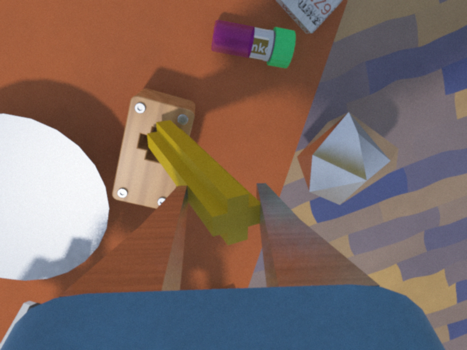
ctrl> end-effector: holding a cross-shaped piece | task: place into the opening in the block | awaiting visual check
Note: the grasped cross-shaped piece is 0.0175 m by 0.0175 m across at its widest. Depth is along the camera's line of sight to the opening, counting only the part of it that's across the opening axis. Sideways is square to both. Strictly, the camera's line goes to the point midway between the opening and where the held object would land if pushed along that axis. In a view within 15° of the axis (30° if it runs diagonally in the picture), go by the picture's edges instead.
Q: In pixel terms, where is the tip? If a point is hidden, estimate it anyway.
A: (164, 137)
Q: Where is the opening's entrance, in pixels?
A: (156, 145)
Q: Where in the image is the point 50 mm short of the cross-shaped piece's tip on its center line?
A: (200, 177)
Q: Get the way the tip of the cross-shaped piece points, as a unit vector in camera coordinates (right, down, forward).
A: [-0.43, -0.40, 0.81]
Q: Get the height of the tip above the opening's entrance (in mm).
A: 4.6 mm
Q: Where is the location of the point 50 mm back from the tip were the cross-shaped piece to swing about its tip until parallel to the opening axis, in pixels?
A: (152, 169)
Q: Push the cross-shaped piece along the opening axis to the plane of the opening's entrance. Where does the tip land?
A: (165, 135)
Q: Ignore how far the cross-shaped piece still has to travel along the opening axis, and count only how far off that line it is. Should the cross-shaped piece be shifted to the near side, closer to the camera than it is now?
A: No
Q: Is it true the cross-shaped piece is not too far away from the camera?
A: Yes
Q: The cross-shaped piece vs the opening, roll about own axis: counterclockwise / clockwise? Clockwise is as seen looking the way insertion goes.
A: counterclockwise
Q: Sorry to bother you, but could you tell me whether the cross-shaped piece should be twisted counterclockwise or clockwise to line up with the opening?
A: Clockwise
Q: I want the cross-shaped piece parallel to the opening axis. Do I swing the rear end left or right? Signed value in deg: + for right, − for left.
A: -21
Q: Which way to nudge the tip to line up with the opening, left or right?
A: left
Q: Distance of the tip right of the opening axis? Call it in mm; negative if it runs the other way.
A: +2.5
